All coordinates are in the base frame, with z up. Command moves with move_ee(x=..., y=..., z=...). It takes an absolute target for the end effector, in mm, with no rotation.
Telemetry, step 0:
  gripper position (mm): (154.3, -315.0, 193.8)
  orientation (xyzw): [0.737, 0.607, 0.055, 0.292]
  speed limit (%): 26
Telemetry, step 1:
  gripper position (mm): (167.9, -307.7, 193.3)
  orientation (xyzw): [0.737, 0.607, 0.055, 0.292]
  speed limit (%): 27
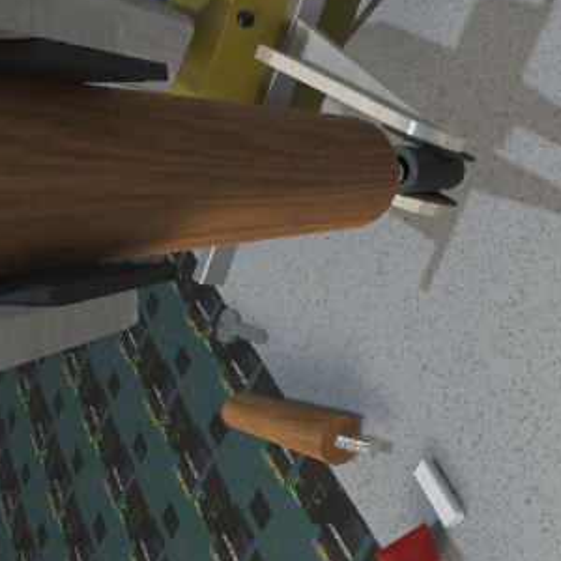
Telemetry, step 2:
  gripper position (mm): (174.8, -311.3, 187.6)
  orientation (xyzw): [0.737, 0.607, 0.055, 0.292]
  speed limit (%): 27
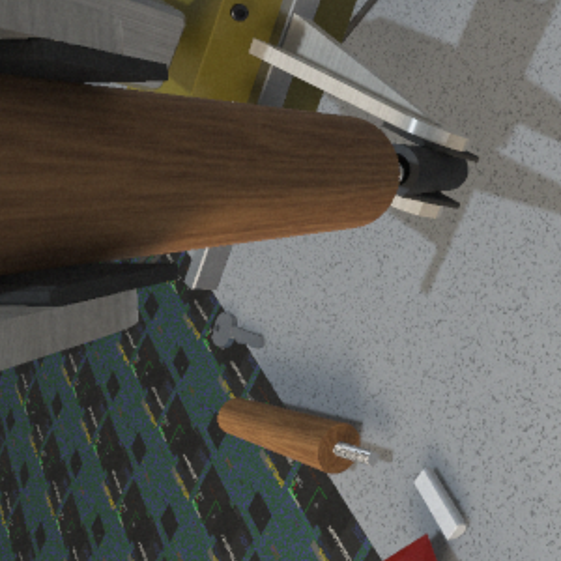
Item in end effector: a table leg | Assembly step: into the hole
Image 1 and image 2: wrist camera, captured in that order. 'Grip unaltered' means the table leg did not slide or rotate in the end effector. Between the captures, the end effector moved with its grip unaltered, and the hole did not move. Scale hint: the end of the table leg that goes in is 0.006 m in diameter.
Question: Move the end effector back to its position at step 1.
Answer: move_ee(x=167.9, y=-307.7, z=193.3)
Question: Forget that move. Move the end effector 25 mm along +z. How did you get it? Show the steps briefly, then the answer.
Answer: Now at (174.8, -311.3, 187.6)
Move by (0.0, 0.0, 25.0)
x: 174.8 + 0.0 = 174.8
y: -311.3 + 0.0 = -311.3
z: 187.6 + 25.0 = 212.6
So: move_ee(x=174.8, y=-311.3, z=212.6)
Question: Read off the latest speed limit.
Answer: 27%
